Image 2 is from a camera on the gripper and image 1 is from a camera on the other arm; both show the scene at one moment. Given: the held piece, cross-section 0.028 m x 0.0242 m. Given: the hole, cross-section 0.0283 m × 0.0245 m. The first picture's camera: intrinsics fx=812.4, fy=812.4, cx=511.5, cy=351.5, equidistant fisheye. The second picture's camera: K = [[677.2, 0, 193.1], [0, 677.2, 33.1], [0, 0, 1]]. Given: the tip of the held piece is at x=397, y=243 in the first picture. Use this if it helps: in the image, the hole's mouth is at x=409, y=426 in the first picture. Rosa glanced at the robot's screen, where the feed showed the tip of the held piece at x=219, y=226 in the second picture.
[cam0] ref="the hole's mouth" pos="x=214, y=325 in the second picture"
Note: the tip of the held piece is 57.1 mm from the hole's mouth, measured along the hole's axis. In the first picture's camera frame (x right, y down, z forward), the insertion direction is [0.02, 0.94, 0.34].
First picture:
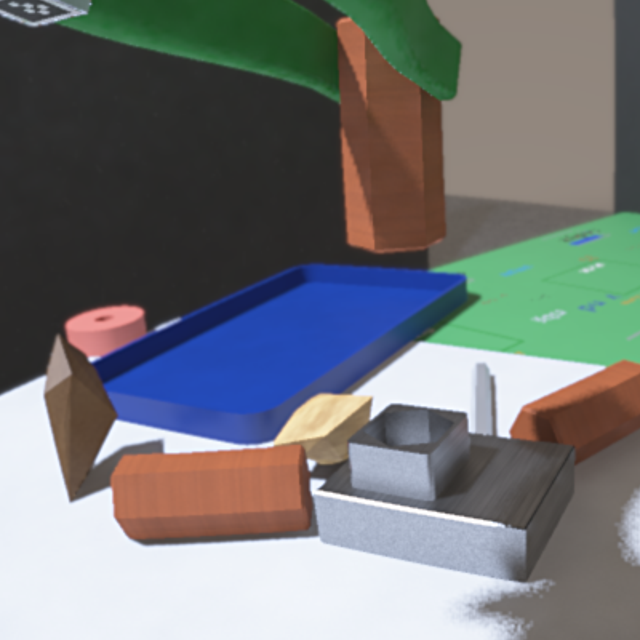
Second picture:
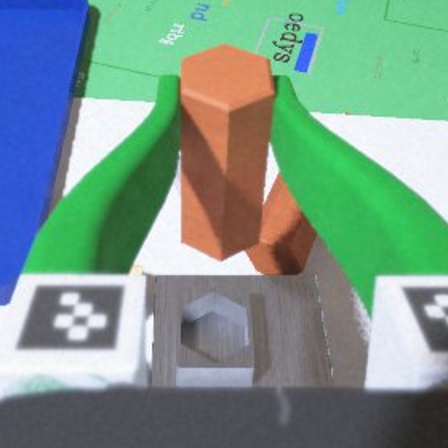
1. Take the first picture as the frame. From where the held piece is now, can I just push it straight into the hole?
Yes. It's lined up and straight, so guide it straight in.
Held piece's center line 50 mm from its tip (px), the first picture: x=389, y=65
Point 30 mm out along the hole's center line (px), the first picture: x=402, y=333
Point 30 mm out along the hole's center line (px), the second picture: x=216, y=277
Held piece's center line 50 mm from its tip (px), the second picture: x=225, y=110
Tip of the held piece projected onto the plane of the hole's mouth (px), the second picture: x=214, y=325
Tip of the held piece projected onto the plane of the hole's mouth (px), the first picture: x=409, y=426
